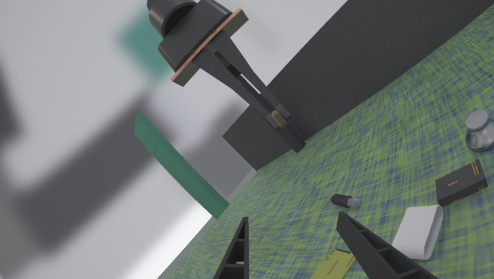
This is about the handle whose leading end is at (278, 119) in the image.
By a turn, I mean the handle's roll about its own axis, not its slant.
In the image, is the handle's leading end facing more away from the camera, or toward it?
toward

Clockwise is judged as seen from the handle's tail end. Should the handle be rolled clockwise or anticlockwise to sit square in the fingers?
clockwise

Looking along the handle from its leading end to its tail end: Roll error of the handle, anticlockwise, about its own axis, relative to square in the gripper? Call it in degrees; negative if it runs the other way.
-7

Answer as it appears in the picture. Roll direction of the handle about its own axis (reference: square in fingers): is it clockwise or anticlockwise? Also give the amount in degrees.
7° clockwise
